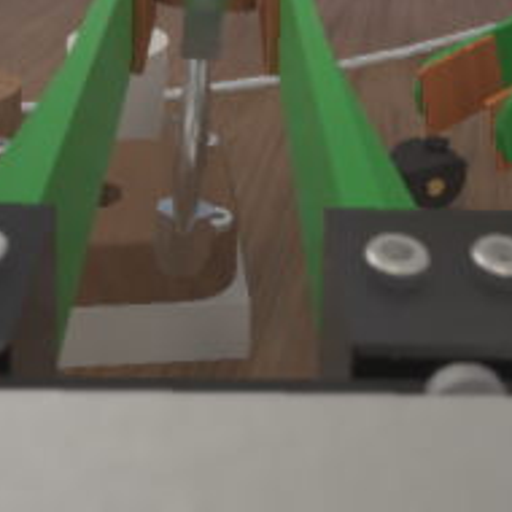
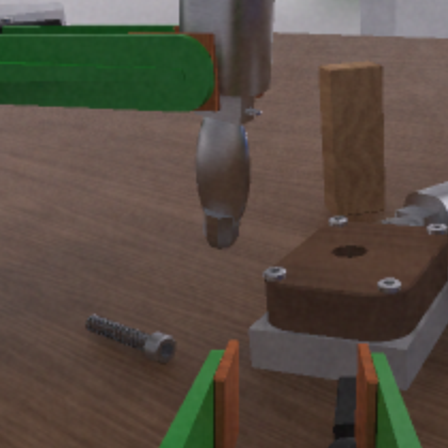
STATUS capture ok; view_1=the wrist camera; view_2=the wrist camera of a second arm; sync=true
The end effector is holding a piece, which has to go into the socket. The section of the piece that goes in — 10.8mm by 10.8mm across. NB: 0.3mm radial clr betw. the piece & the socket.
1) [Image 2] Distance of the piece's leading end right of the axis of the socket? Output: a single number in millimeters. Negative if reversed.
-41.8
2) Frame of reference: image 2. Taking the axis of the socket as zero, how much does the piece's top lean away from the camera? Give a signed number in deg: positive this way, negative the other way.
-9.0
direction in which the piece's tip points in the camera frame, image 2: [-0.08, 0.86, 0.50]
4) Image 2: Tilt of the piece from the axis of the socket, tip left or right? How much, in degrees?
left, 6.8°
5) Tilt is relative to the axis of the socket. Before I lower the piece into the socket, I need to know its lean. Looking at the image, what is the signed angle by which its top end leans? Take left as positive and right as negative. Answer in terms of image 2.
-6.8°
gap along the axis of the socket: 5.6 mm
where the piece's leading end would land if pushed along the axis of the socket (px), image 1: (179,293)
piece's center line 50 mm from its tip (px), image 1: (203,15)
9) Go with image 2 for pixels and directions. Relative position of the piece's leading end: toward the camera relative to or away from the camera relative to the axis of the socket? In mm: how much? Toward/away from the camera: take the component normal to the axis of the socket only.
toward, 0.1 mm
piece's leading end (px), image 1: (179,267)
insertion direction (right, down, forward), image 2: [0.05, 0.93, 0.36]
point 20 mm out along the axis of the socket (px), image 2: (347,192)
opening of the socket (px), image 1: (97,194)
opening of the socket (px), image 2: (349,251)
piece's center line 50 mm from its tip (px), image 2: (224,93)
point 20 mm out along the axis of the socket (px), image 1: (97,116)
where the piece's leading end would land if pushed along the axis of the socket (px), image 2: (222,259)
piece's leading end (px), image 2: (220,243)
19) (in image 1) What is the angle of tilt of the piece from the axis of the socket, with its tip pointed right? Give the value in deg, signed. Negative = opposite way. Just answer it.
-5.1
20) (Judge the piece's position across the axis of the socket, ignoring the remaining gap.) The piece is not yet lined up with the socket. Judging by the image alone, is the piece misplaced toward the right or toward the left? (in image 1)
Toward the right
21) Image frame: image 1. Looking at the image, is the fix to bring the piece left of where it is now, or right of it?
The fix is to bring it left.
